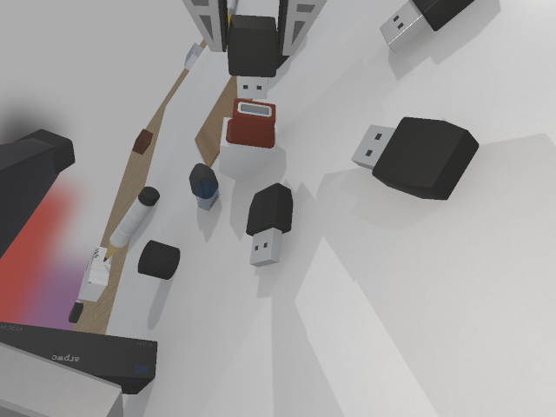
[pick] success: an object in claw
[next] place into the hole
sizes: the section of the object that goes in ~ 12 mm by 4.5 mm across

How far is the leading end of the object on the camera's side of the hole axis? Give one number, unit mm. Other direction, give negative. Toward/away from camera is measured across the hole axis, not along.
0.1

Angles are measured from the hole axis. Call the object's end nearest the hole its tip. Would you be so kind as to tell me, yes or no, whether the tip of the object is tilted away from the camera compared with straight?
Yes

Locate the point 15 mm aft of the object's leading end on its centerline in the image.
[252, 62]

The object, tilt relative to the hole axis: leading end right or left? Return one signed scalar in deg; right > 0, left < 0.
6

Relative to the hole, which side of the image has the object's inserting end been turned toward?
Right

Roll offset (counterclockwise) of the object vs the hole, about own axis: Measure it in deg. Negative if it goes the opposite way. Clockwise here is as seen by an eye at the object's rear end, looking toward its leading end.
2

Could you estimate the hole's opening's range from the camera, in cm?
13.8 cm

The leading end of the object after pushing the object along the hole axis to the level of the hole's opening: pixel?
[250, 108]

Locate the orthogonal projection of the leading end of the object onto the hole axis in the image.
[257, 96]

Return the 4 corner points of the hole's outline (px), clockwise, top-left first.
[241, 103], [268, 108], [268, 115], [240, 110]

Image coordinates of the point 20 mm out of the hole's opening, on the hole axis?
[261, 66]

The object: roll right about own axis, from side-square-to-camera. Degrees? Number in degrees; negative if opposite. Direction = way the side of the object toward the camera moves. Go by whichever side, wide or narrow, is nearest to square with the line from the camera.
0

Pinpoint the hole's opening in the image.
[254, 109]
